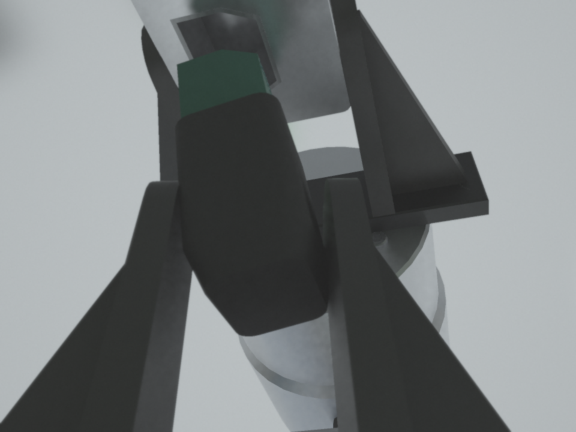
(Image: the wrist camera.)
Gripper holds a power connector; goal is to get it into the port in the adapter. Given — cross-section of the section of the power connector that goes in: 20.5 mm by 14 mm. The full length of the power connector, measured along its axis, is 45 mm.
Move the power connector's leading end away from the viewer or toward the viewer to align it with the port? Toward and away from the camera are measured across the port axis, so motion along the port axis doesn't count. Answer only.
Toward
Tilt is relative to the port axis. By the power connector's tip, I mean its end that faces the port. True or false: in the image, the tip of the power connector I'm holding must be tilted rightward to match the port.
True
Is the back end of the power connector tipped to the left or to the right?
right
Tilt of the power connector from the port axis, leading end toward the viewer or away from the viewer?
Away
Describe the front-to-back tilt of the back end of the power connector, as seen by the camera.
Leaning toward the camera
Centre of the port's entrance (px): [231, 59]
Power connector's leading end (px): [233, 94]
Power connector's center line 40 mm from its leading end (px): [264, 271]
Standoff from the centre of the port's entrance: 8 mm
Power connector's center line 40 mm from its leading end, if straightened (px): [222, 279]
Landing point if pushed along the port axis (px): [234, 67]
